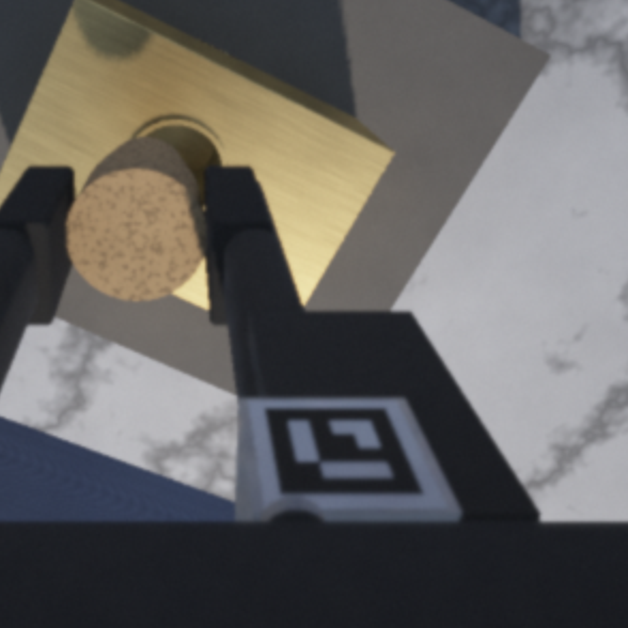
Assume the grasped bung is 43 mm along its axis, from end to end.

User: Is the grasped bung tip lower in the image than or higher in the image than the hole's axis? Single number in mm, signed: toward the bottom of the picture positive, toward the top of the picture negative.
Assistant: -7
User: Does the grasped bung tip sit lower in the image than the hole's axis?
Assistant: No
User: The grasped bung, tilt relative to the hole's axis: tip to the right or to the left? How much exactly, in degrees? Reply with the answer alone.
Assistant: 0 deg
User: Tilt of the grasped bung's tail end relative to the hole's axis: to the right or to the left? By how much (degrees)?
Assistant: 0 deg
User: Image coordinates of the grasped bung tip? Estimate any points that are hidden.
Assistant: (145, 176)
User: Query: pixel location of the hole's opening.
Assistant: (175, 170)
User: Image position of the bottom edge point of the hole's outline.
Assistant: (175, 214)
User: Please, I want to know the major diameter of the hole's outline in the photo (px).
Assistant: 94 px
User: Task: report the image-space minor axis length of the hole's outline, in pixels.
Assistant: 90 px
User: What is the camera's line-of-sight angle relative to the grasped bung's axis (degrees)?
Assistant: 17 deg
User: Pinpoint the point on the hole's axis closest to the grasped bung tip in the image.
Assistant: (175, 200)
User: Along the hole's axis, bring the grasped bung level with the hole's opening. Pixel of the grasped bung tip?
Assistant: (149, 149)
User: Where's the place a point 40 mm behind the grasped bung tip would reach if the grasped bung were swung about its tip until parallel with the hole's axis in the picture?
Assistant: (137, 229)
